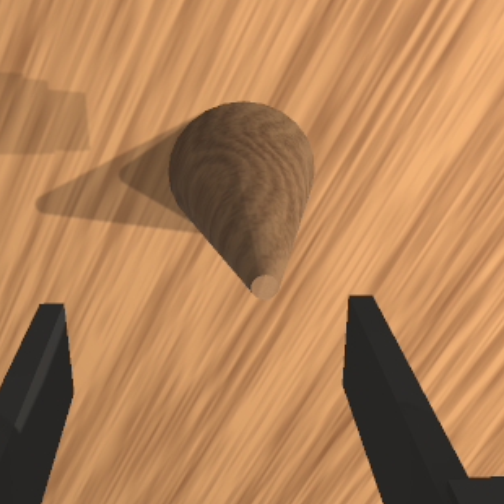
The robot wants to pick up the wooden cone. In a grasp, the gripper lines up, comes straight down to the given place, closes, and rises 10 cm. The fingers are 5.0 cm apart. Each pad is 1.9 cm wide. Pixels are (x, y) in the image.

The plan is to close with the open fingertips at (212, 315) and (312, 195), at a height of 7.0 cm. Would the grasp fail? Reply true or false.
false
